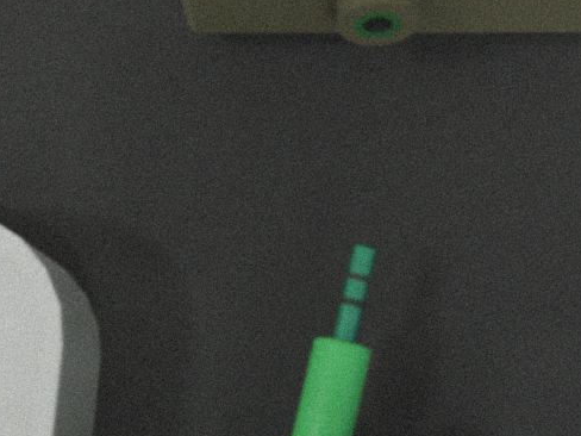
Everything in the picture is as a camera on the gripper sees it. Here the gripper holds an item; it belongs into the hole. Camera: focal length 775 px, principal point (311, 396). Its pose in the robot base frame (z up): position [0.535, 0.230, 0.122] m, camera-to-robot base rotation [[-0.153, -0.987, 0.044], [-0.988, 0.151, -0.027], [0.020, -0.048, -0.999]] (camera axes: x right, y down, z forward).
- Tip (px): (365, 246)
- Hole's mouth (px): (378, 25)
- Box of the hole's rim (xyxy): [362, 16, 393, 33]
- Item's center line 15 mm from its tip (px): (341, 352)
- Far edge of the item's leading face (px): (365, 248)
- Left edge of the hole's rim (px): (362, 26)
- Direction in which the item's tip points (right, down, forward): [0.22, -0.97, 0.04]
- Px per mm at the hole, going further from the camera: 3.8
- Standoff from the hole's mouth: 30.1 mm
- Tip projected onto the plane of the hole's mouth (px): (362, 33)

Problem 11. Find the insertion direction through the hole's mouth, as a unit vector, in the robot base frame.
[0.99, -0.14, 0.00]

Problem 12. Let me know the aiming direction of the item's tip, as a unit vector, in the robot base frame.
[0.93, -0.37, 0.01]

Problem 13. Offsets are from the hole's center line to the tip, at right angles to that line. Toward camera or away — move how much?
1.8 mm toward the camera.

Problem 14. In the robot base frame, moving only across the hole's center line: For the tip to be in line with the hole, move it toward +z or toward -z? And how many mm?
2.1 mm +z

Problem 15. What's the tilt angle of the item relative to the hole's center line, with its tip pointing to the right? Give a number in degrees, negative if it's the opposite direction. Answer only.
14

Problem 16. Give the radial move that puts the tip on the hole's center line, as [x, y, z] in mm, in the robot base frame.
[-0.3, -2.0, 2.1]
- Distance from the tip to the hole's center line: 2.9 mm
